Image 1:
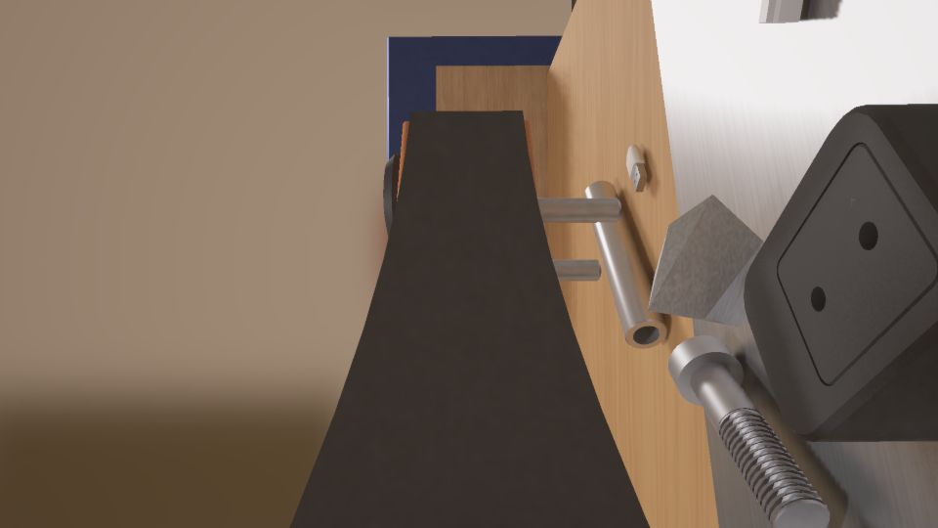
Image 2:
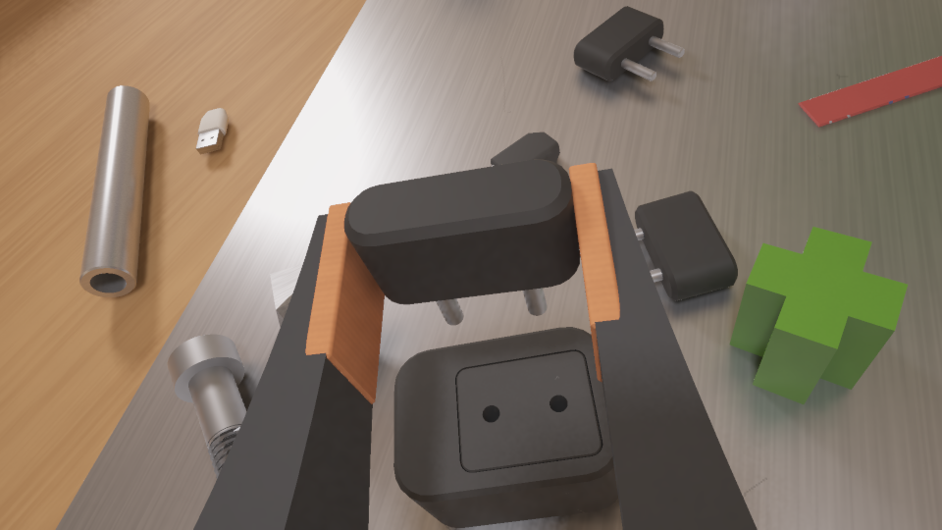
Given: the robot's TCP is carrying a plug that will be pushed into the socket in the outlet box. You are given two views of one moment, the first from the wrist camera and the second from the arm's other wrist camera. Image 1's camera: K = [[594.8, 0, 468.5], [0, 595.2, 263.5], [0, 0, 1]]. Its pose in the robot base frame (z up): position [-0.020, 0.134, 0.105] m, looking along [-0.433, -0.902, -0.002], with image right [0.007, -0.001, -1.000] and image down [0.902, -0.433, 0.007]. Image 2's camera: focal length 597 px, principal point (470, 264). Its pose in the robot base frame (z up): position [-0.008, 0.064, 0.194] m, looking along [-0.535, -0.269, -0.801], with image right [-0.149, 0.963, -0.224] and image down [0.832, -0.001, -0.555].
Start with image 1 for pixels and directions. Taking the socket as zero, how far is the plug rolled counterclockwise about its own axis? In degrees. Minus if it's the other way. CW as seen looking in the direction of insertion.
-4
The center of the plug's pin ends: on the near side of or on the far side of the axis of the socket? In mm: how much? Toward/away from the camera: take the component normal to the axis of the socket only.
Far side, 3.5 mm
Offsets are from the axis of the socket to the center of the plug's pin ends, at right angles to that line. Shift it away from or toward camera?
Toward
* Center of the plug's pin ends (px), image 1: (608, 242)
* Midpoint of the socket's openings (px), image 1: (841, 269)
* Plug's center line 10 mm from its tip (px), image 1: (556, 242)
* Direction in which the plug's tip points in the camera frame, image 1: [1.00, 0.00, 0.01]
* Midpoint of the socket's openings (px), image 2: (524, 408)
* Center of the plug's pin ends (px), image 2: (495, 313)
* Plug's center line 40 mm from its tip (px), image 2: (452, 199)
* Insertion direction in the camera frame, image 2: [0.22, 0.56, 0.80]
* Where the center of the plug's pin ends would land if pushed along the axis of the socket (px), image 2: (524, 386)
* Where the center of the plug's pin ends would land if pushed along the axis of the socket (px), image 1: (830, 240)
